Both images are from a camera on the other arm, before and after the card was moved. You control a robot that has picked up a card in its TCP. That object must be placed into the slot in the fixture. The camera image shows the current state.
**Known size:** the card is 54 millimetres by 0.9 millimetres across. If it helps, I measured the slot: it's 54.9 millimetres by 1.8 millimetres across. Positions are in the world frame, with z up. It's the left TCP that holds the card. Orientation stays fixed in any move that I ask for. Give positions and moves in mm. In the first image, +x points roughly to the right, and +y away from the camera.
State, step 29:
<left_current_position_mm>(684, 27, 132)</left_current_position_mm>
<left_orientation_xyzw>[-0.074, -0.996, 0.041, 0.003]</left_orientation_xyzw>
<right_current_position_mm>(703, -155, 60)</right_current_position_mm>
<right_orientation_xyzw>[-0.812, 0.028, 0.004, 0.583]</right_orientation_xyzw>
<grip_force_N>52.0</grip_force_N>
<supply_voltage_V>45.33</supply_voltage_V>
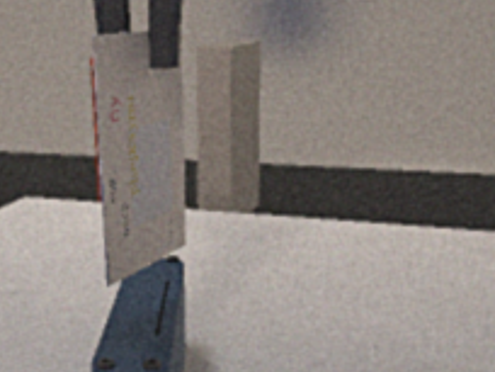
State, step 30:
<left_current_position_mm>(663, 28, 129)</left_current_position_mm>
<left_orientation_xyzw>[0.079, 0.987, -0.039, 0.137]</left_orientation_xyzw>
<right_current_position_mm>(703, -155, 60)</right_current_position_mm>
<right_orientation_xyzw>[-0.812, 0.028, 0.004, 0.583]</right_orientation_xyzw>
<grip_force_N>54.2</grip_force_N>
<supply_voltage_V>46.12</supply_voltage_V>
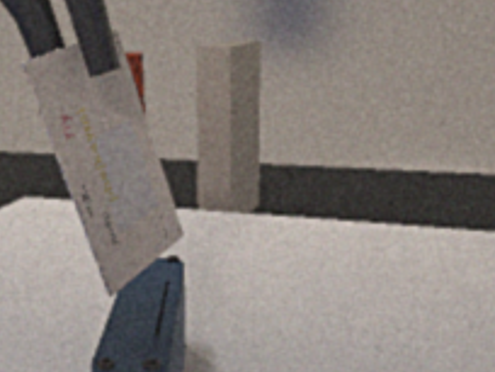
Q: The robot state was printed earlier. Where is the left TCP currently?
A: (663, 28, 129)
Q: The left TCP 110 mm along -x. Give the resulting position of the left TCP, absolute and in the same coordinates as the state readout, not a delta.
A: (553, 28, 129)
